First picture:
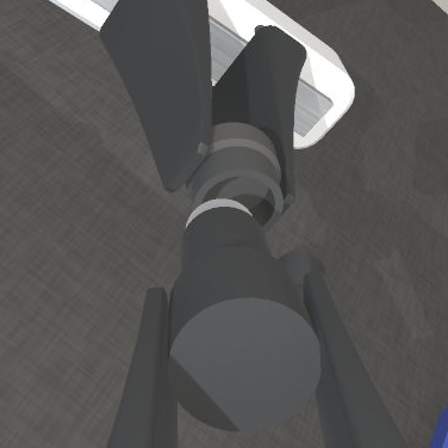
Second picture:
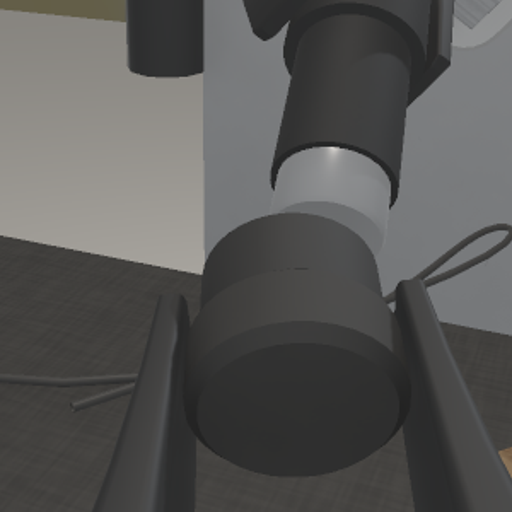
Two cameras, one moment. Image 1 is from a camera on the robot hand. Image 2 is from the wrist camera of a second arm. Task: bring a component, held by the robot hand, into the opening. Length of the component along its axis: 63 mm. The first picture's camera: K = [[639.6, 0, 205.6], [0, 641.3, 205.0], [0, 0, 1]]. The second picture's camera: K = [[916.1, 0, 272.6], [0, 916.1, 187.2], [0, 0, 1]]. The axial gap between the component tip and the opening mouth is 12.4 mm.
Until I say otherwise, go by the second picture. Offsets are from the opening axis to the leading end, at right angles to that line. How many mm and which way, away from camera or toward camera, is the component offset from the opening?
2.4 mm away from the camera.
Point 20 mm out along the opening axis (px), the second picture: x=285, y=198
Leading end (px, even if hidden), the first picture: x=220, y=231
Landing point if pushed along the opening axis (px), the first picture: x=216, y=202
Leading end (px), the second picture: x=325, y=237
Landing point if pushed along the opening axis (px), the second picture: x=331, y=291
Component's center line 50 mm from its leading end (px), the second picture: x=358, y=27

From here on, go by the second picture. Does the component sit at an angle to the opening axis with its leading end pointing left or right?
Left

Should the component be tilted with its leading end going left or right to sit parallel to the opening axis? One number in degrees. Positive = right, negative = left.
12
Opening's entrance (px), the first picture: x=238, y=207
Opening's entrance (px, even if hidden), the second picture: x=290, y=282
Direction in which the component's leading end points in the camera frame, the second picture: [-0.16, 0.76, -0.63]
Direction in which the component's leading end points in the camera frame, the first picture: [-0.05, -0.33, 0.94]

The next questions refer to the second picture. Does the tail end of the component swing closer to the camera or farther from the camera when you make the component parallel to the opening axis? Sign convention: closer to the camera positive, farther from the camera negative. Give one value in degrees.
-14

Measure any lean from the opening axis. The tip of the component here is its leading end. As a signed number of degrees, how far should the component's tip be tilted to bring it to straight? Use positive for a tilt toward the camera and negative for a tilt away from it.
+14°

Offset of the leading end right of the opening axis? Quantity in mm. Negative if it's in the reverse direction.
5.9

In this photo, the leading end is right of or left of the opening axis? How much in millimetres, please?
Right, 5.9 mm
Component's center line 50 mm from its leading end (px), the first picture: x=238, y=329
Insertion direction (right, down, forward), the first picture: [-0.07, -0.60, 0.80]
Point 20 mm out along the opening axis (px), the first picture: x=247, y=254
